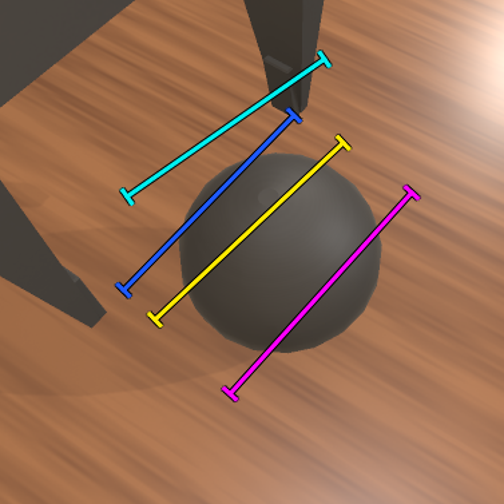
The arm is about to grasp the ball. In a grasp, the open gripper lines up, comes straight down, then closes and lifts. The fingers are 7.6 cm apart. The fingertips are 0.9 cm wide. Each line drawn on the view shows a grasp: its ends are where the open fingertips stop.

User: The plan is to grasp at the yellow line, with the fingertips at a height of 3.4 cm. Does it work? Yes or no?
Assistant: Yes
